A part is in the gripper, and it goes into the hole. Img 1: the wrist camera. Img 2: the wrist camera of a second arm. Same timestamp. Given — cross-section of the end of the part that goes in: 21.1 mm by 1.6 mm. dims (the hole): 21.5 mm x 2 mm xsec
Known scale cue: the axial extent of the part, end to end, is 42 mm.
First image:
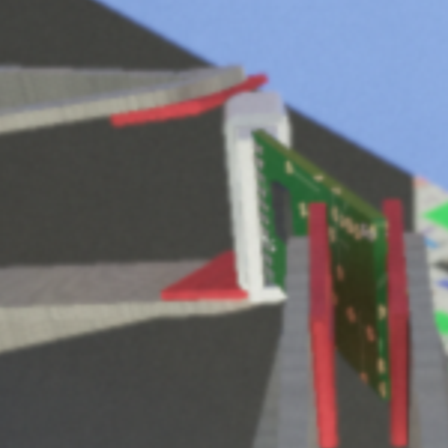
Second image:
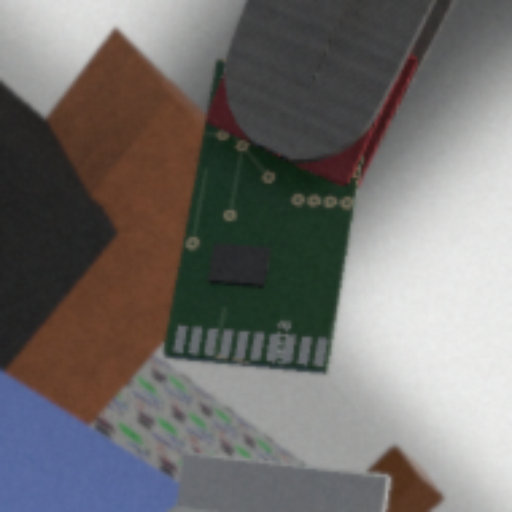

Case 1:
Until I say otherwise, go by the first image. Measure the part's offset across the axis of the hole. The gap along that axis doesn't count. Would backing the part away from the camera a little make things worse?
No

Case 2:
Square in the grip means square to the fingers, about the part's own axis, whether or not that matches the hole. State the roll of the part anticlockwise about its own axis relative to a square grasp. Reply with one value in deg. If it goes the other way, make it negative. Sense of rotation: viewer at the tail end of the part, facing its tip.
1.7

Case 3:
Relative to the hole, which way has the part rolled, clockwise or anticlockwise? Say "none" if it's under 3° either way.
none
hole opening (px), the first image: [264, 221]
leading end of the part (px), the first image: [263, 202]
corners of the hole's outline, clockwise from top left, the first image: [252, 153], [266, 152], [276, 287], [263, 288]
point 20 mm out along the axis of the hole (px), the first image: [269, 271]
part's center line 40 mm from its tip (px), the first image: [378, 306]
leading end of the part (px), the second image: [244, 364]
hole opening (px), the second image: [286, 463]
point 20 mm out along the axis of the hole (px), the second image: [307, 301]
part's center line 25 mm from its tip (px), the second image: [275, 182]
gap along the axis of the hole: 11.7 mm
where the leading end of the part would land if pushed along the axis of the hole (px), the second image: [233, 457]
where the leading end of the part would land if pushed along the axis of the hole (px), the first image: [260, 177]

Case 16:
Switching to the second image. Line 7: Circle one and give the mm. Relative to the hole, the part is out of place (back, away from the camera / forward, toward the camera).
Back, away from the camera, 1.1 mm
